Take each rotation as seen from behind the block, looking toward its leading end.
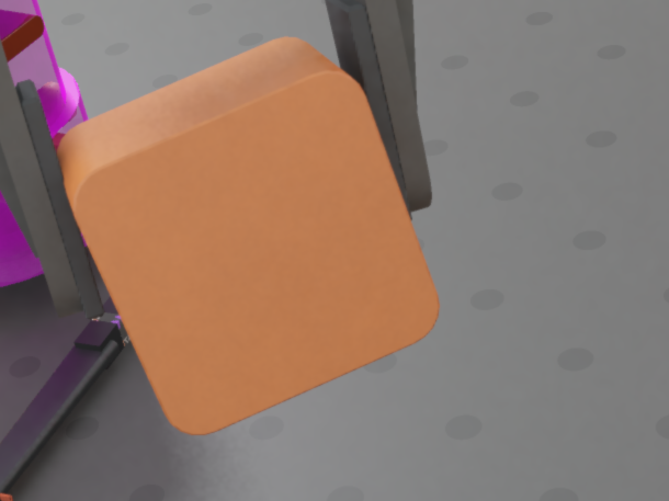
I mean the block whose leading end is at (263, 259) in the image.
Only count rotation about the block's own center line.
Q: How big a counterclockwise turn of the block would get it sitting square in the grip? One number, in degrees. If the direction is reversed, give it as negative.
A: +7

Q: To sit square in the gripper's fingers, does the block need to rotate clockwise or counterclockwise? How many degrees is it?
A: Counterclockwise, 7°

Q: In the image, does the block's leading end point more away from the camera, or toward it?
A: Toward
